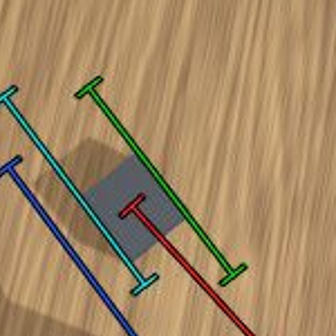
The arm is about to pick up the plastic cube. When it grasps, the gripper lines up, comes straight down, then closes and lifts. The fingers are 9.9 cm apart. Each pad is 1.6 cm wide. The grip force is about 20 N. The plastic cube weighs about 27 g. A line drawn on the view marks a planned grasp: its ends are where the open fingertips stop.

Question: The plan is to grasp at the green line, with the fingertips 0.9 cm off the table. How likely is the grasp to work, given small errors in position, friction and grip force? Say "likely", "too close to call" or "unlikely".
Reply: likely
